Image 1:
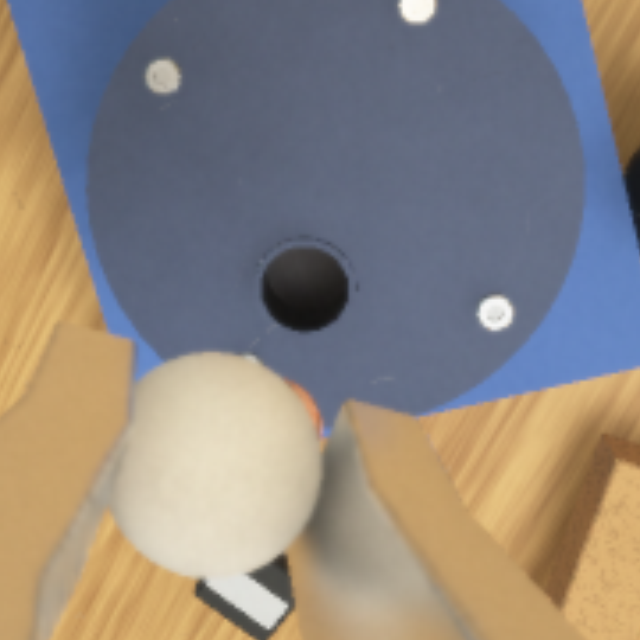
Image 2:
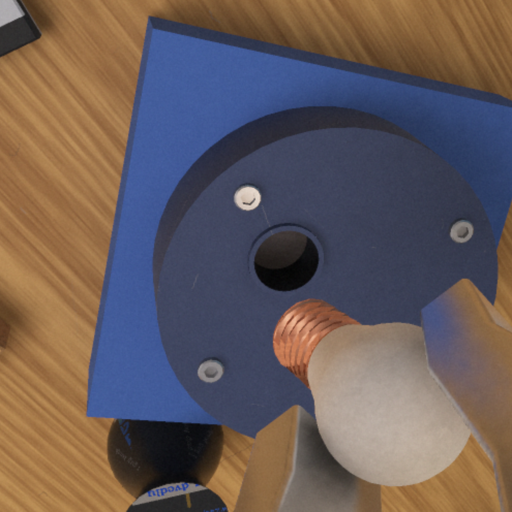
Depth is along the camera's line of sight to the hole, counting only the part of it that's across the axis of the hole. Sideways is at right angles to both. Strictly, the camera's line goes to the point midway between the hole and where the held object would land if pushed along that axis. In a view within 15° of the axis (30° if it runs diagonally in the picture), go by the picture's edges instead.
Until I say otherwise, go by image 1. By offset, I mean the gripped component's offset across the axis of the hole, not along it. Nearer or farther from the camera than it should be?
farther

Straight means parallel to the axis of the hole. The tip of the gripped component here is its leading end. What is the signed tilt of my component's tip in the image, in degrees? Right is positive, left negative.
12°

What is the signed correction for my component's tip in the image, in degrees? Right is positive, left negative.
-12°

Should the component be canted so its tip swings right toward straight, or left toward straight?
Left

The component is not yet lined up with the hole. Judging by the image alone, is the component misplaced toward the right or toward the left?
Toward the left

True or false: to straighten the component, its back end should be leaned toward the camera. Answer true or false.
false
